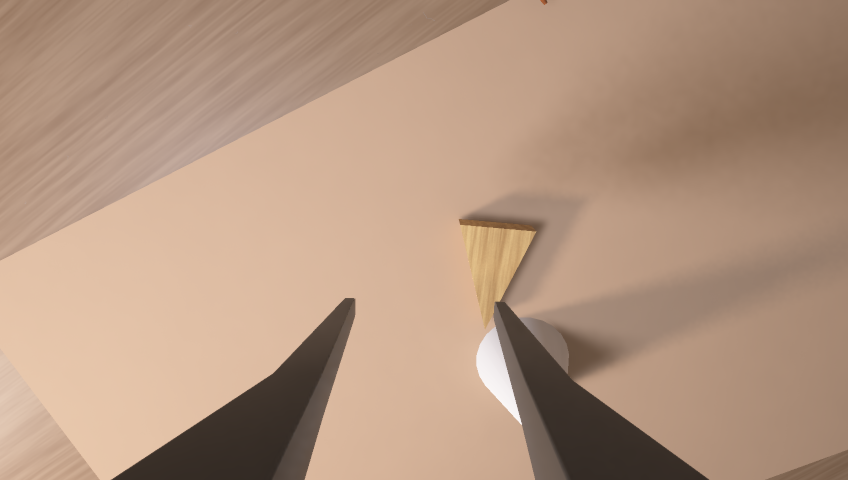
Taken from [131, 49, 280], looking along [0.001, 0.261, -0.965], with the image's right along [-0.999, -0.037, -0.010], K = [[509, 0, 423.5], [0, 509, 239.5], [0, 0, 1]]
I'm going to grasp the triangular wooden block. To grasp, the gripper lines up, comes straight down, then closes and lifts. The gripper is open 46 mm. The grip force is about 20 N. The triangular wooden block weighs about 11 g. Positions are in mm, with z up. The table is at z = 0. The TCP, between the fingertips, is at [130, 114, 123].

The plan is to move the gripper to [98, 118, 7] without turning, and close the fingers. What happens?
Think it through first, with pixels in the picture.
Open fingertips: [442, 233] and [525, 235]
Their height above the table: 7 mm
Way in: a finger hits the triangular wooden block at [532, 234].
Answer: A finger hits the triangular wooden block on the way in.
